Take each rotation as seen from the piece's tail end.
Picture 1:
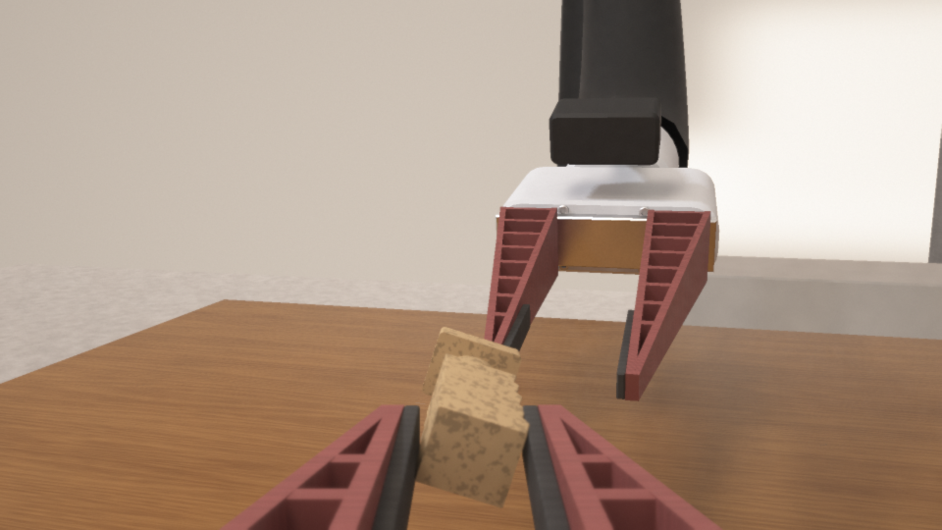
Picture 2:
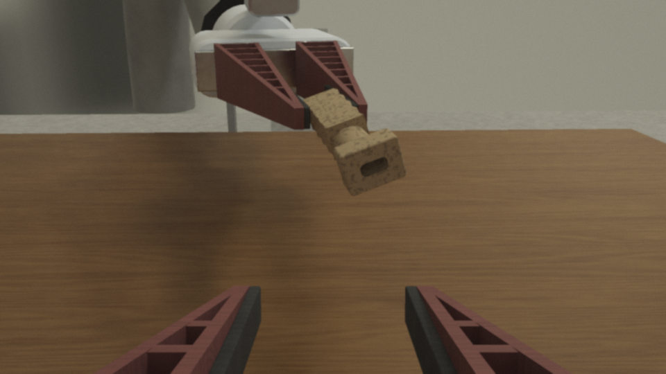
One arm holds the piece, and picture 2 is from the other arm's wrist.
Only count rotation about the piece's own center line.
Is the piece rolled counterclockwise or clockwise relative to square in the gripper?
Clockwise
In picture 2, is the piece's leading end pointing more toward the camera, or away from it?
Toward
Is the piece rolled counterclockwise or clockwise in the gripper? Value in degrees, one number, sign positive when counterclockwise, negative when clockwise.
-18
